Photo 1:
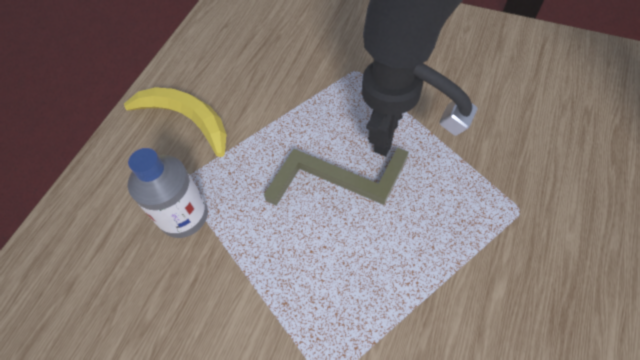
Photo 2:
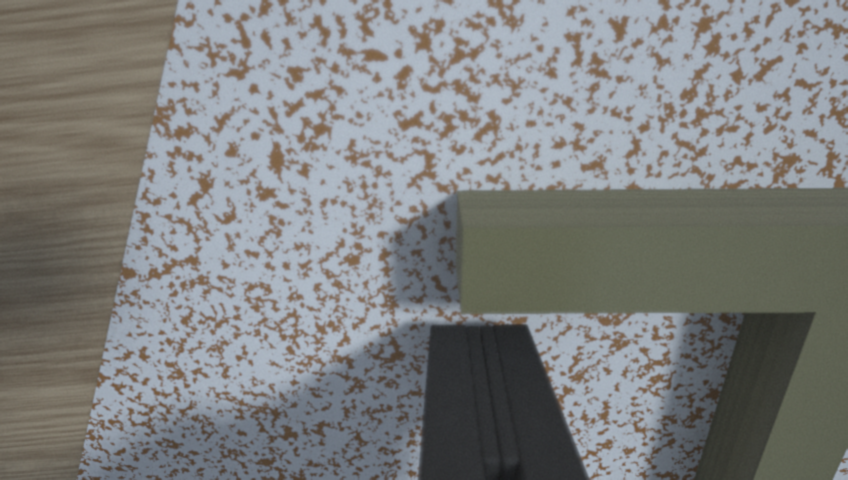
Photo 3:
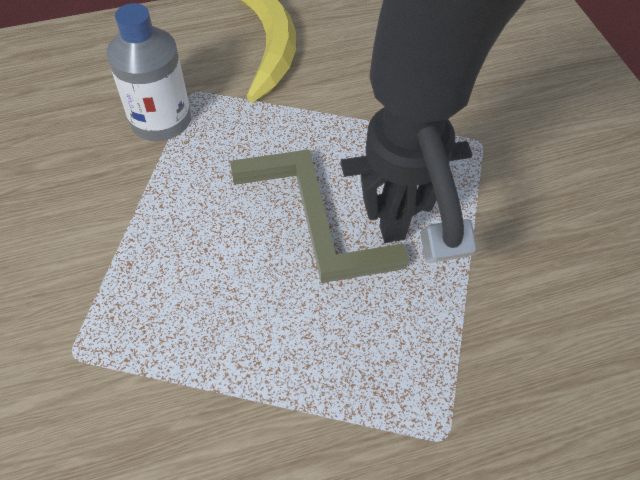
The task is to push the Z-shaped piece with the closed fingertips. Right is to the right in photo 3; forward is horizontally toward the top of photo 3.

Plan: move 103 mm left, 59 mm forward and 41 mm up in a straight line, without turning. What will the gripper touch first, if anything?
Nothing
